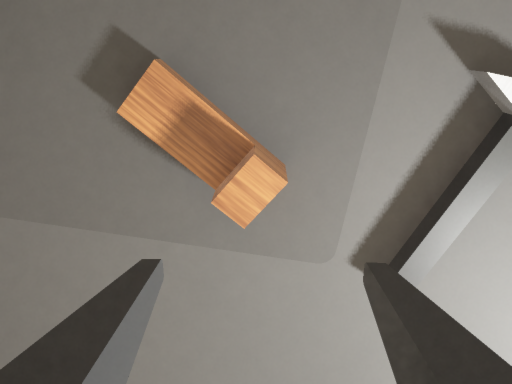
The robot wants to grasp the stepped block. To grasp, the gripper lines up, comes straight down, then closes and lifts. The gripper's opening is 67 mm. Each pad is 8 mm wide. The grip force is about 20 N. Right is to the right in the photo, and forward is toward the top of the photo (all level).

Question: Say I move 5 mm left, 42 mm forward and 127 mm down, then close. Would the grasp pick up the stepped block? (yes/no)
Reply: no
